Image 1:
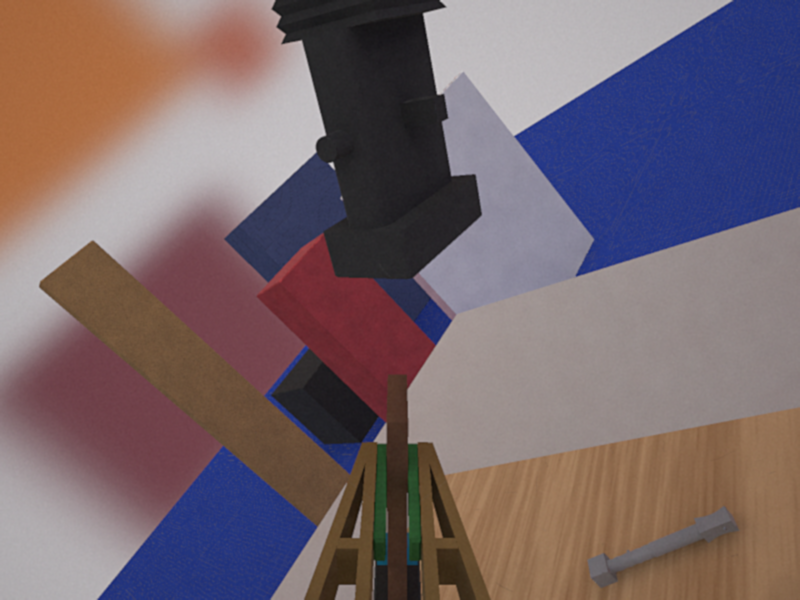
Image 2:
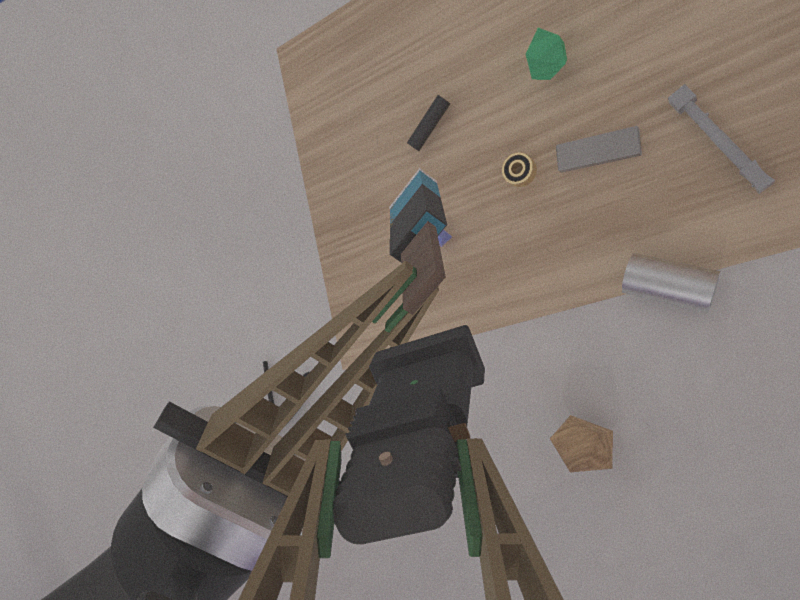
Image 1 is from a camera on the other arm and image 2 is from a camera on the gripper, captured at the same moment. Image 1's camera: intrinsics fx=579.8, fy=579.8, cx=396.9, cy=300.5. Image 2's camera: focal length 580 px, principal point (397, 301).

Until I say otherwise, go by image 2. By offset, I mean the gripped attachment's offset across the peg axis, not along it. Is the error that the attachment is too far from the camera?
Yes
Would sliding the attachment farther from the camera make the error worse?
Yes
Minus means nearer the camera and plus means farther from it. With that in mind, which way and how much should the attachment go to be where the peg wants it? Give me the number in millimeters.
-5 mm
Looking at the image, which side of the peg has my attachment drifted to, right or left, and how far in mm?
Left, 1 mm
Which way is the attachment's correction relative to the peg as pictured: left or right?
Right
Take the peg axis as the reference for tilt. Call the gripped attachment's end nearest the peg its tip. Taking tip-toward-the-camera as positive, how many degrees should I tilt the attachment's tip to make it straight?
8 degrees
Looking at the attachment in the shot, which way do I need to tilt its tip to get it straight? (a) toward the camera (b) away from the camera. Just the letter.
a
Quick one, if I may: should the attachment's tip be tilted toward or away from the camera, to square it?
Toward
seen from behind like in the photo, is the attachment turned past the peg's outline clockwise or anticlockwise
clockwise
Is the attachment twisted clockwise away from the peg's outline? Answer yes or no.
Yes
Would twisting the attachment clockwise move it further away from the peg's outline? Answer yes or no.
Yes
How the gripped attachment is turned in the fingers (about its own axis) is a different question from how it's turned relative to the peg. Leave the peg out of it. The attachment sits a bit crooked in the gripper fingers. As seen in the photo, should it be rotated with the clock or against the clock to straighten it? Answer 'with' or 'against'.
with
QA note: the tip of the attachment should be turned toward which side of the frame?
Left
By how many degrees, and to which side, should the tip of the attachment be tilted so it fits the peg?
9° to the left
